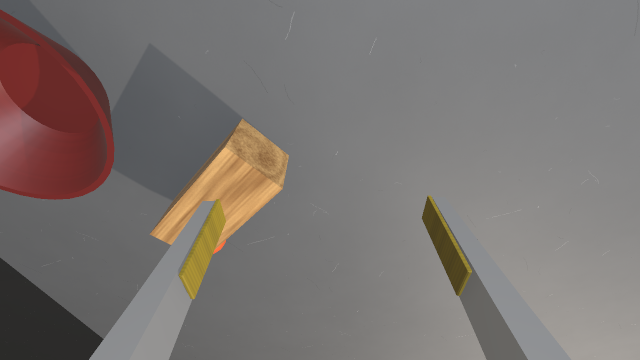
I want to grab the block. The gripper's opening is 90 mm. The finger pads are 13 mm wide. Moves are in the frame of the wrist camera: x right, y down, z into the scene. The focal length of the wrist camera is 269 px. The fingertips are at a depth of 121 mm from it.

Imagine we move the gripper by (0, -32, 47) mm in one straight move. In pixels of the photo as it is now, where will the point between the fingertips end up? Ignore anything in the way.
(322, 148)

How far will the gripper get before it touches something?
About 36 mm

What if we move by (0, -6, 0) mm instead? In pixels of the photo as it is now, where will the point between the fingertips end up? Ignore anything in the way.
(323, 195)

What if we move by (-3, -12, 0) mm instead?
(315, 181)

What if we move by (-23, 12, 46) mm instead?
(285, 220)
